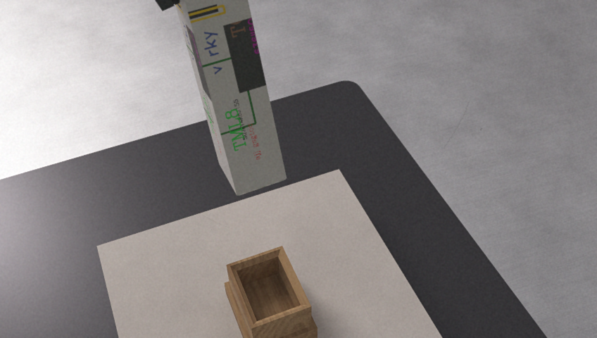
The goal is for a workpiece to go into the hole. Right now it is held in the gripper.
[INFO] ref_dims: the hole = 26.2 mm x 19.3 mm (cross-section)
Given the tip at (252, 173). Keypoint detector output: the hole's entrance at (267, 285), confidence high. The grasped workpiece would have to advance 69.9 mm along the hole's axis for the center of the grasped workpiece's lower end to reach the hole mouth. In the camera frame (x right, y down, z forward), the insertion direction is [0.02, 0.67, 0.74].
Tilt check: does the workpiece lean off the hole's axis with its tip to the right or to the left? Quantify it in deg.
7.2° right
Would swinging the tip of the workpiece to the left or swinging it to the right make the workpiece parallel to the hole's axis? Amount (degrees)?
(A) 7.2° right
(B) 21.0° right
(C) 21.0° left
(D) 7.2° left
D
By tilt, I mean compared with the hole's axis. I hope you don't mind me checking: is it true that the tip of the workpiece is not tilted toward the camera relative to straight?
No
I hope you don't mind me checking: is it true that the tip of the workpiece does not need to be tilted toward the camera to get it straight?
Yes
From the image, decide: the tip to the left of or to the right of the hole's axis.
Left
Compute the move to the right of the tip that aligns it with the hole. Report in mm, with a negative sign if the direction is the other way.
+2
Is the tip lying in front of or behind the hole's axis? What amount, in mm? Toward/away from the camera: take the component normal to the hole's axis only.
1 mm behind
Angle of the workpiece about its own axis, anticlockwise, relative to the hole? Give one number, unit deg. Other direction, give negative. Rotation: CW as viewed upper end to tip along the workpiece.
-0.6
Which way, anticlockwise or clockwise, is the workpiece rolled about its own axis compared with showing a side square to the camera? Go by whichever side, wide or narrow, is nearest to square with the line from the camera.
Anticlockwise
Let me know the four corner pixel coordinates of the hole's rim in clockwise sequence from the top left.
(235, 268), (277, 253), (300, 302), (256, 318)
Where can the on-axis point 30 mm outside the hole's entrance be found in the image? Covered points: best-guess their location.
(263, 242)
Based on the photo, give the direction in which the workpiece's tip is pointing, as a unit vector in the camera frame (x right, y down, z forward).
[0.17, 0.85, 0.50]
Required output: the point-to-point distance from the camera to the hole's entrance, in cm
27.5 cm
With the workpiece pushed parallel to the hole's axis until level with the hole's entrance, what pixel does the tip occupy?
(263, 284)
